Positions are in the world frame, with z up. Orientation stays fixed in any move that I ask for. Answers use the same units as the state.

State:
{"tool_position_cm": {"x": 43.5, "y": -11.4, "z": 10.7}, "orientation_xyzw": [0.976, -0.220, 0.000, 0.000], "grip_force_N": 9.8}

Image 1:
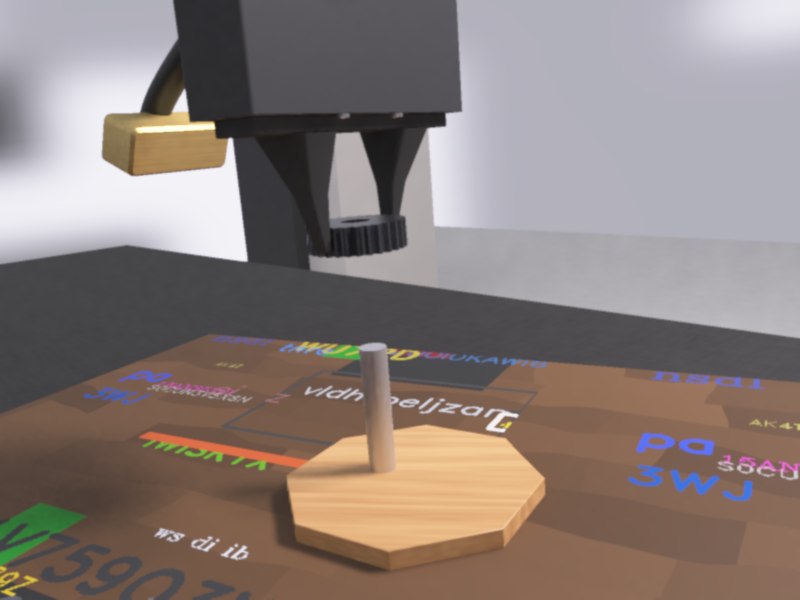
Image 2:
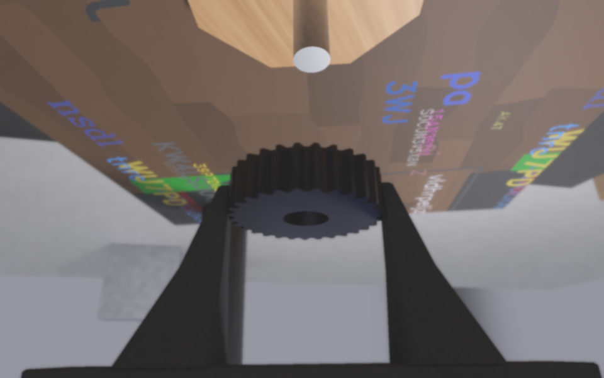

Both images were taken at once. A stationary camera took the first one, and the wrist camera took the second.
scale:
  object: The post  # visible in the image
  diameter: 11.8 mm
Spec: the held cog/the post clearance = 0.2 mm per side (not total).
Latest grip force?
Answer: 9.8 N
